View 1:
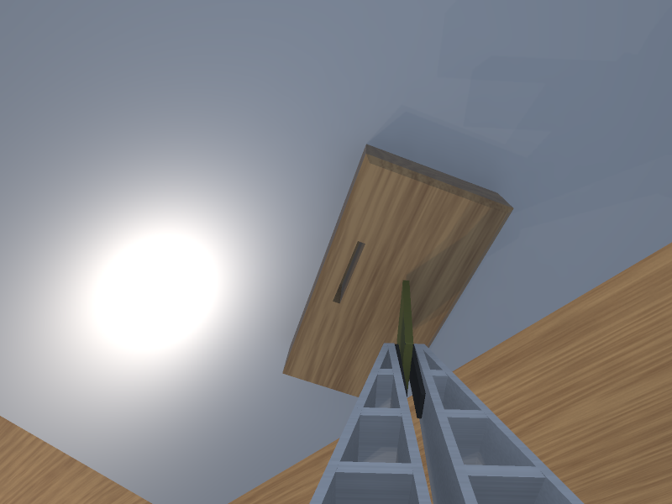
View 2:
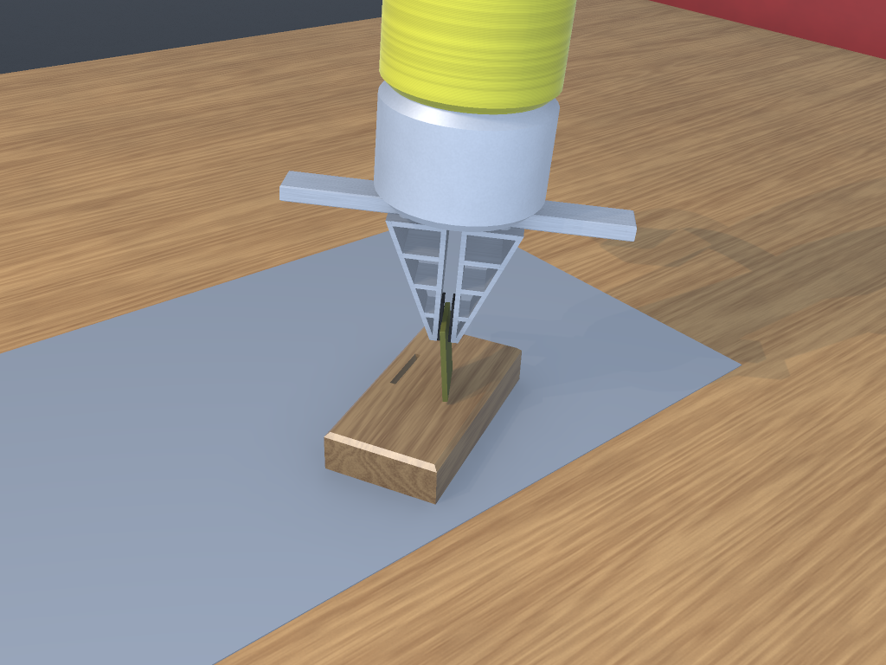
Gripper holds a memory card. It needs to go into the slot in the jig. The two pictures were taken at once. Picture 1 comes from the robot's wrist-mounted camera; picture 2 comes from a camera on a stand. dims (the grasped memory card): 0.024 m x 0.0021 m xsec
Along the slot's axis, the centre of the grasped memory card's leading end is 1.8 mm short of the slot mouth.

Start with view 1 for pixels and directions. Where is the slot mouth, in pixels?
[348, 273]
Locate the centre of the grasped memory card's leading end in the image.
[402, 311]
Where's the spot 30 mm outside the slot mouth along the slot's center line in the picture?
[342, 331]
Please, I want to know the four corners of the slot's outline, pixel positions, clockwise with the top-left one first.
[357, 241], [365, 243], [339, 303], [332, 301]
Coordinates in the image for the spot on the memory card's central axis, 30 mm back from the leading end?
[404, 374]
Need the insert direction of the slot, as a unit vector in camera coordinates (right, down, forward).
[0.08, -0.44, 0.89]
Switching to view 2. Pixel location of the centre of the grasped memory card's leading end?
[447, 385]
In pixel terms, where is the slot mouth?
[405, 368]
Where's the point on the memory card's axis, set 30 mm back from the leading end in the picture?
[445, 321]
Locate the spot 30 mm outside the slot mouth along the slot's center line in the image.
[406, 306]
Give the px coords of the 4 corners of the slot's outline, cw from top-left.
[415, 353], [420, 355], [395, 384], [389, 382]
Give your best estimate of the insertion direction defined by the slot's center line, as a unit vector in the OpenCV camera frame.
[-0.03, 0.85, 0.52]
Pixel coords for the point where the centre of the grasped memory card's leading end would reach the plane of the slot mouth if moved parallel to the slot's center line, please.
[447, 389]
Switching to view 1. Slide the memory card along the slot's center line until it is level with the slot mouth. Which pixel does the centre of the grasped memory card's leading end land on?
[402, 308]
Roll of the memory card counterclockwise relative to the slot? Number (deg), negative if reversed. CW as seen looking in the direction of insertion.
18.8
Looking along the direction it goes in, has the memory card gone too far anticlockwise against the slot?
Yes
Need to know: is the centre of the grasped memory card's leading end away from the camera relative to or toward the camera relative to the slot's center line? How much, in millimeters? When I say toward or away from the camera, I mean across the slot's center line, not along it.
away, 14 mm
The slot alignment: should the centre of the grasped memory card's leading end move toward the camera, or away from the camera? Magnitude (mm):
toward, 14 mm
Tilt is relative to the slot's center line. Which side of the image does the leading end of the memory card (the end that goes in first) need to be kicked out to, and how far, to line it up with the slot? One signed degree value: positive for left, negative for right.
3.8°
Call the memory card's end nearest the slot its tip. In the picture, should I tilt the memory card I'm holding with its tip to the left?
Yes
